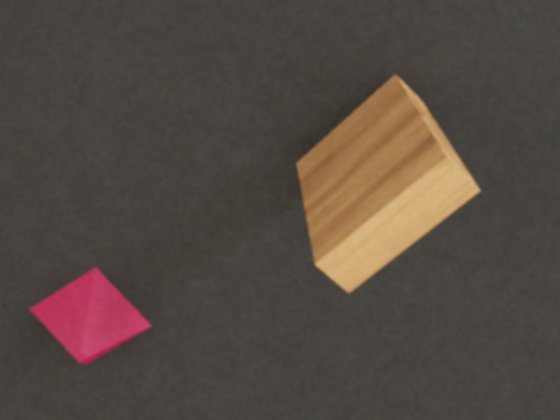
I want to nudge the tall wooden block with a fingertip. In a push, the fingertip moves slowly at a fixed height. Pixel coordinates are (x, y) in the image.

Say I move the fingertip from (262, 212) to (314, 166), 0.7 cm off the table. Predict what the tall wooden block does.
It slides along with almost no turn.
